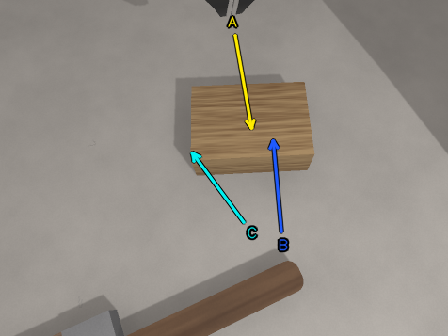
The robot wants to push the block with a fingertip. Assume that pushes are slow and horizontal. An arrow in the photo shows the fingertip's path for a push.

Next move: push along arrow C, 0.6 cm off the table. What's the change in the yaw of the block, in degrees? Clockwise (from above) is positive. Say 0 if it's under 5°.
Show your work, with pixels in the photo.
The push goes from (243, 222) to (192, 153).
In the photo, it goes mostly up.
The center of mass is at (250, 128). Projected to the push's height, it's at (250, 134).
The push's line passes left of the center of mass.
Pushing up, left of the center of mass, turns it clockwise.
Answer: 19
